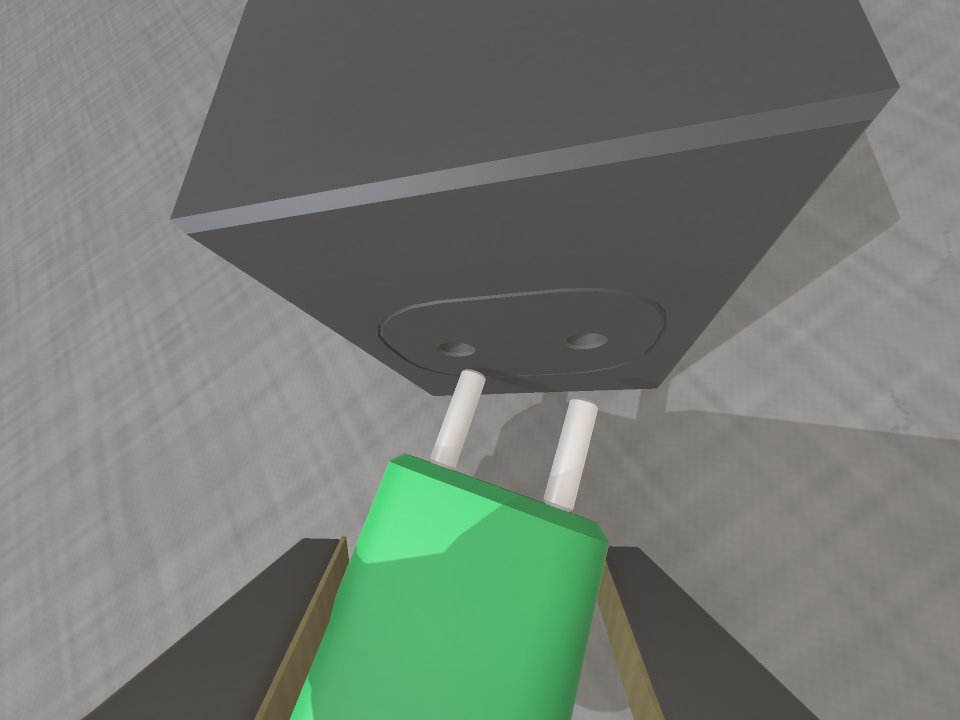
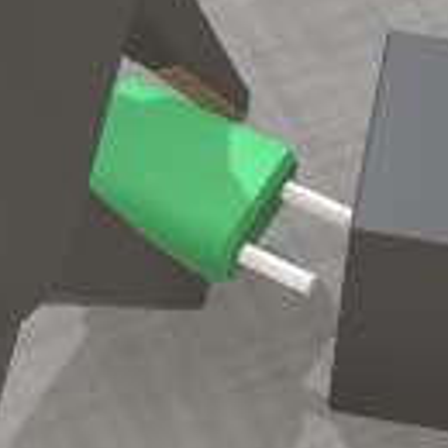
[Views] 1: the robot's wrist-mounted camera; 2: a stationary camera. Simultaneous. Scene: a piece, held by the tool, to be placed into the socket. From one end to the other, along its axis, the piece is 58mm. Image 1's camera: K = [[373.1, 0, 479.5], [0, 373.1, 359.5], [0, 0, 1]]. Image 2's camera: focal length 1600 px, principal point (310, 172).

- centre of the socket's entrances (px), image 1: (517, 345)
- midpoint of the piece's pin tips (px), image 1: (527, 386)
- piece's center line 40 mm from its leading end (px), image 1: (443, 657)
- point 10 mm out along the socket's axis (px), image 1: (518, 413)
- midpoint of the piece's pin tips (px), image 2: (334, 253)
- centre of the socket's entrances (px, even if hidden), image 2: (355, 227)
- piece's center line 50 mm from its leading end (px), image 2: (123, 154)
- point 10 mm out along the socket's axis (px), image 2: (306, 219)
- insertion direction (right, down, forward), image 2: [0.98, 0.16, -0.06]
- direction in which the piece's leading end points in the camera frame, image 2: [0.89, 0.41, -0.21]
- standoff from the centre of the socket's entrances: 3.7 mm
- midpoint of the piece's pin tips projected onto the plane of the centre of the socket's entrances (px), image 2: (352, 256)
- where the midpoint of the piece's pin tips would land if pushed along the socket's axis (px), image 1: (526, 365)
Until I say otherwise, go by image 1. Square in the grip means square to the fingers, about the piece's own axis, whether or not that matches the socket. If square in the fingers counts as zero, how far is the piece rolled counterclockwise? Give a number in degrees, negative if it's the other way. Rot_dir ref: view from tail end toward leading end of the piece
14
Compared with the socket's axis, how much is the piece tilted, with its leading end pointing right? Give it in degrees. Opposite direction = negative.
17
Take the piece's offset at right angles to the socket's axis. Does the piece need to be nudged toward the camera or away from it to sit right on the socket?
Toward it
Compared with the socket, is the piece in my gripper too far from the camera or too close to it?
It's too far from the camera.
